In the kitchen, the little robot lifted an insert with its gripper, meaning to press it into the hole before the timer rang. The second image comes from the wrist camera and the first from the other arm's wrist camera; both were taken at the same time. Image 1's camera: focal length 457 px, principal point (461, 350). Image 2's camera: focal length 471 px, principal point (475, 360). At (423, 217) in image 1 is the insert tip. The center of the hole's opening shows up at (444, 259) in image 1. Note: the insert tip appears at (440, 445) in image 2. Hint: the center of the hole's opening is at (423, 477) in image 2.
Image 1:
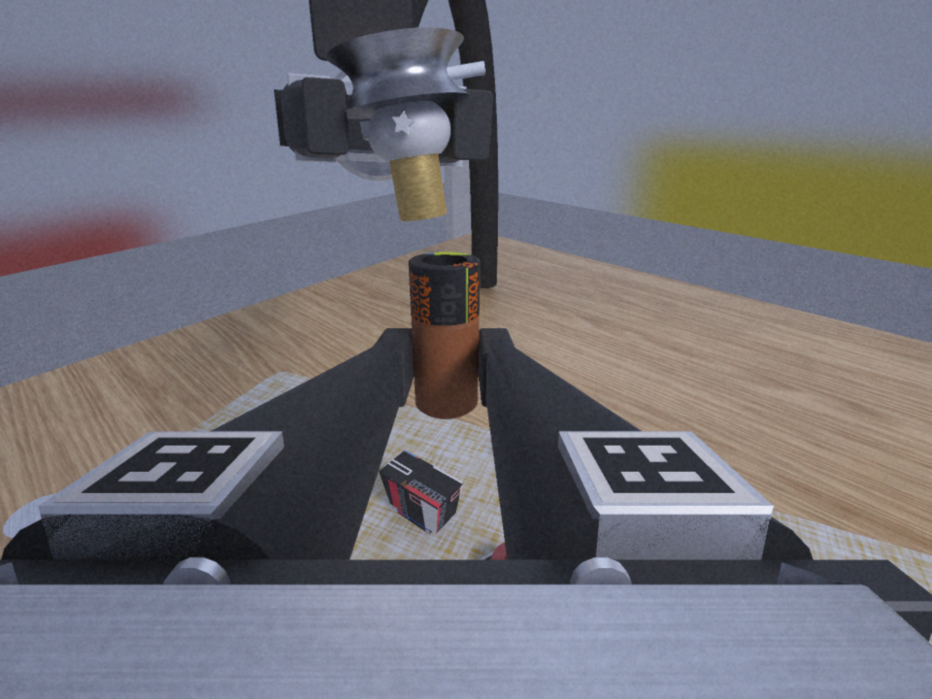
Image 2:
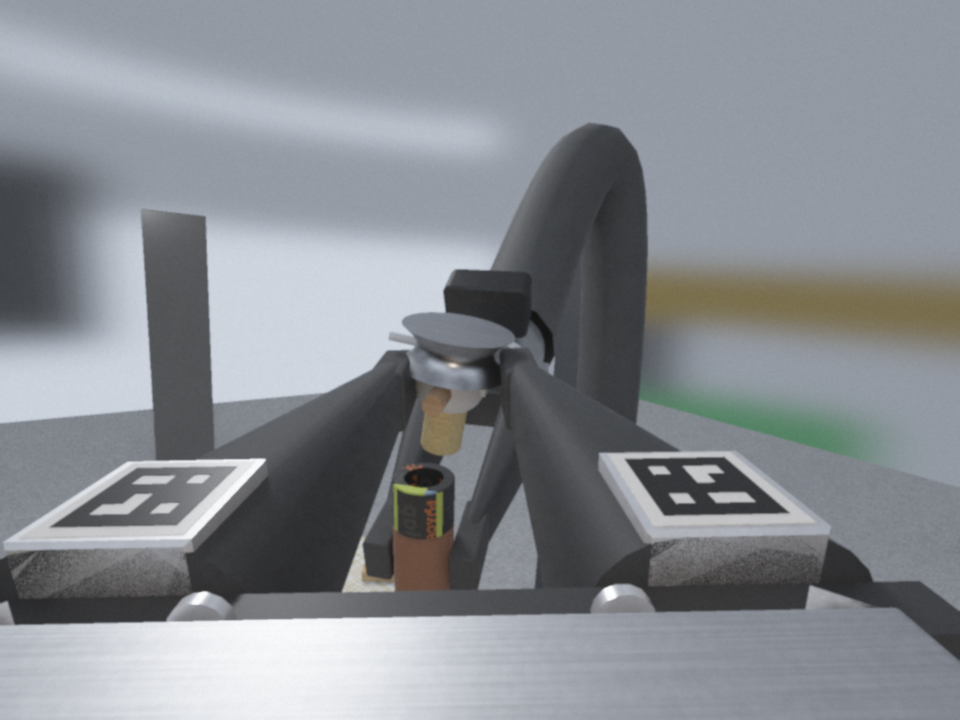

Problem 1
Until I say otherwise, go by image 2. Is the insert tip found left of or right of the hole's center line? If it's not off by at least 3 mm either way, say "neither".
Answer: right
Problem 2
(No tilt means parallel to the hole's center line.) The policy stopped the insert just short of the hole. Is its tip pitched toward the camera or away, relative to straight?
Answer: Its tip is pitched away from the camera.
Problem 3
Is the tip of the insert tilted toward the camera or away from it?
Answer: away
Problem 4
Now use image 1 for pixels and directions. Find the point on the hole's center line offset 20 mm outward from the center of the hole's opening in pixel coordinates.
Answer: (443, 189)
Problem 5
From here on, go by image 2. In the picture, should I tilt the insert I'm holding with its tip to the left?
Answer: No
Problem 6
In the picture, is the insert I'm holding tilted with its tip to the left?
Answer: Yes
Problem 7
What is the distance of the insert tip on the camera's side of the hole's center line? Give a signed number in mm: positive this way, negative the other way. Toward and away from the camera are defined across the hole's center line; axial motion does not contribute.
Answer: 1.0
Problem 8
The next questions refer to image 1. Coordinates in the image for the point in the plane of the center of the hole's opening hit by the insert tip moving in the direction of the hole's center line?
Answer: (425, 260)
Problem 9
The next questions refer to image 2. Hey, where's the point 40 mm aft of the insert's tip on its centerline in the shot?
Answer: (458, 332)
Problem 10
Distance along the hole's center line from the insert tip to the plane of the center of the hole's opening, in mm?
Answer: 12.5 mm
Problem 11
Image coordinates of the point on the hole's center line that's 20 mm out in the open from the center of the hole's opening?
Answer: (423, 423)
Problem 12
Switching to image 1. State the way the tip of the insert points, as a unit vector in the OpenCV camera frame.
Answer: [0.14, 0.92, 0.37]
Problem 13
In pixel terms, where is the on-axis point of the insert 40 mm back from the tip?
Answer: (396, 56)
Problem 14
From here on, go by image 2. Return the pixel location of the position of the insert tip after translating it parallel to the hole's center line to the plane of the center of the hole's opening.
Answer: (440, 478)
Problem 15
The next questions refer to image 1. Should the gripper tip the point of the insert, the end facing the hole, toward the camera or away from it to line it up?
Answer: Away from it
